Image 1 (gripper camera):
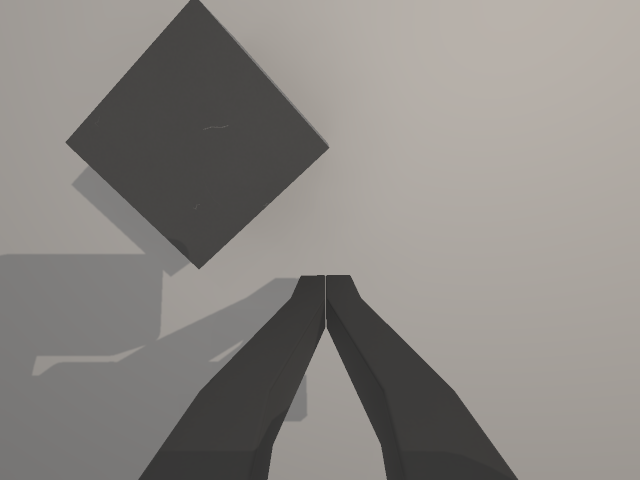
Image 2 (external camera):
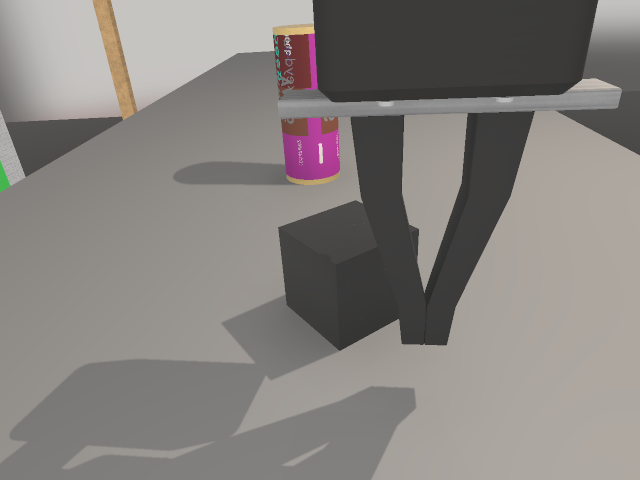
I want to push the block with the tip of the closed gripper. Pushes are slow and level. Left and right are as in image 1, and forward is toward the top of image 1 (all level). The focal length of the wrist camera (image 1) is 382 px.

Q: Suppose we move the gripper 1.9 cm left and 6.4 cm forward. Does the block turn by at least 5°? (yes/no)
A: yes
